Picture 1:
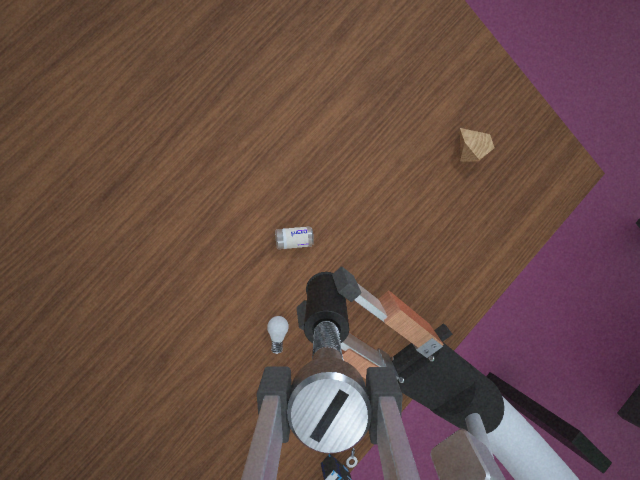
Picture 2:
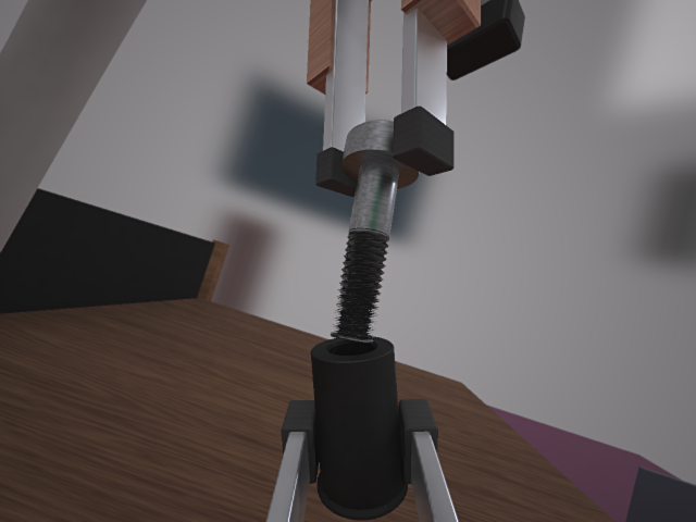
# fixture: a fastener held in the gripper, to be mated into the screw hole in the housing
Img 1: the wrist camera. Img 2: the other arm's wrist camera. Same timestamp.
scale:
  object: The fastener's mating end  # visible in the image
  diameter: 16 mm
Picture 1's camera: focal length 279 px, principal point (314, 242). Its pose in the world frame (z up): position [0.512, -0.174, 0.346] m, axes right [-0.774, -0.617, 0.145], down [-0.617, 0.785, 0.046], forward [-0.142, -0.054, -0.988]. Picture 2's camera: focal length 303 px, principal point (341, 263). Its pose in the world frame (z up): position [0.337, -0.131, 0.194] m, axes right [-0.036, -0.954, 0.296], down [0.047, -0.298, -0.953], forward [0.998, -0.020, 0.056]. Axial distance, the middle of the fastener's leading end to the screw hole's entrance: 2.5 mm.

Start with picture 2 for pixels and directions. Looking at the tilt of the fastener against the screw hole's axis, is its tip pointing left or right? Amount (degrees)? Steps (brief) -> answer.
Tip at (351, 339)
50 mm back along its center line: (373, 207)
If it were straight, that would be at (340, 197)
The difference has a component of 33.5 px right
At about 2.74 px/mm, that's 33.5 / 2.74 = 12.2 mm
Its back end leans asin(12.2 / 50) = 14° that way, so its tip points left
Answer: 14° left
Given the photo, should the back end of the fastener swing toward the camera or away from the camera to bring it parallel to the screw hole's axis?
toward
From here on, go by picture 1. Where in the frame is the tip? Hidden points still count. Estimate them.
(326, 332)
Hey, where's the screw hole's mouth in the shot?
(326, 329)
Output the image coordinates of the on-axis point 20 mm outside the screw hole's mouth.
(326, 353)
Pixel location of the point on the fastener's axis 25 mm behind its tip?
(327, 350)
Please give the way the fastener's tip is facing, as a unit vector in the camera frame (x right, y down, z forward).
[0.03, -0.06, 1.00]
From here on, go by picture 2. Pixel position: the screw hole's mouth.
(351, 346)
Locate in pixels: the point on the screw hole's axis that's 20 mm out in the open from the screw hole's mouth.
(347, 290)
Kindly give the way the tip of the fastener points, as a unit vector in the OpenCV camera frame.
[-0.17, 0.97, -0.18]
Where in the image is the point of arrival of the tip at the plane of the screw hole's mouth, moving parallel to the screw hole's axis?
(351, 346)
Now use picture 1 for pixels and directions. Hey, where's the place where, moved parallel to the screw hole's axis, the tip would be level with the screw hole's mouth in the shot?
(326, 330)
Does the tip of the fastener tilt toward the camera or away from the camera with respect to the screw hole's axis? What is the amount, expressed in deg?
19° away
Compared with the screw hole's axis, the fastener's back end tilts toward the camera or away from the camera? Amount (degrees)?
19° toward
